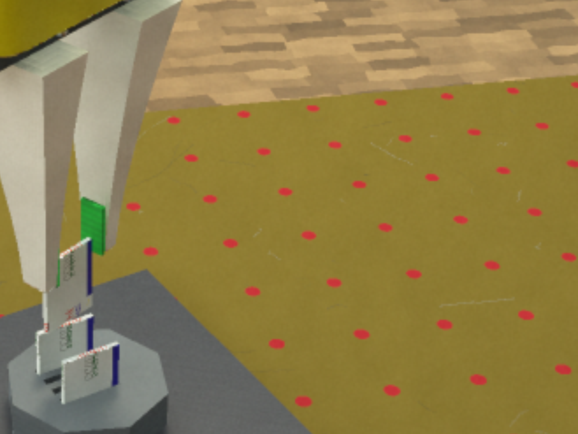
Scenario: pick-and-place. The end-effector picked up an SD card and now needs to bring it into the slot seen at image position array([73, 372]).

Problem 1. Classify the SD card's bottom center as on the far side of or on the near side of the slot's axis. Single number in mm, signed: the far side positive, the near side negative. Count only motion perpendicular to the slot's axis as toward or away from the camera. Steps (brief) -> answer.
Bottom at [68, 318], slot at [73, 372]
Gap along the axis ≈ 24.3 mm
Pushed straight in, it lands at [68, 368]
Its miss has a component of 3.9 px to the far side
Scale that way ≈ 1.64 px/mm
Offset = 3.9 / 1.64 = 2.4 mm
So: 2.4
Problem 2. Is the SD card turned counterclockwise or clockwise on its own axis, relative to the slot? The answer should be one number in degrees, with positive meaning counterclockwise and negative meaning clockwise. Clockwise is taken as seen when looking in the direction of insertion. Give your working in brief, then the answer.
Across its bottom, its midline runs from [45, 333] to [90, 304]
Matched to the slot, that would run from [40, 329] to [95, 308]
So it's rolled about 16° counterclockwise
So: 16
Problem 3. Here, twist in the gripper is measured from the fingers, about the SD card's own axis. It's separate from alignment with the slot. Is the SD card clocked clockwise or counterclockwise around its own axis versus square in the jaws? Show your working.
Across its bottom, its midline runs from [45, 333] to [90, 304]
Square in the fingers, that would run from [47, 334] to [88, 303]
So it's rolled about 5° clockwise
So: clockwise
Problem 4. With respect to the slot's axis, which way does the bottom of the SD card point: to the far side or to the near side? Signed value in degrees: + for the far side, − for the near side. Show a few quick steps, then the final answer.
If it were straight, the SD card would be seen about 52° from end-on
It's seen about 50° from end-on
Its upper end leans 52 - 50 = 2° to the near side, so its bottom points to the far side
So: 2
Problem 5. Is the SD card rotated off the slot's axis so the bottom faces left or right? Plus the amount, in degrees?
right, 1 deg
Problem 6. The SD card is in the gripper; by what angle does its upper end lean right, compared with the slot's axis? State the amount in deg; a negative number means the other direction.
-1
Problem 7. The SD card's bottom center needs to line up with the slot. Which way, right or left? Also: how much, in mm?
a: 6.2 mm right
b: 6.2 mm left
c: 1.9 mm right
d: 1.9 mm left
c
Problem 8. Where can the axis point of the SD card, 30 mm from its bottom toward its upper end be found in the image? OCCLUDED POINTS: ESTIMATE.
[67, 256]
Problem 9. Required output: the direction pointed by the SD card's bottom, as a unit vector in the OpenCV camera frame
[-0.01, 0.79, 0.62]
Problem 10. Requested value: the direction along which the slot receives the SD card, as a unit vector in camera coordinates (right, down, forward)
[-0.02, 0.81, 0.59]
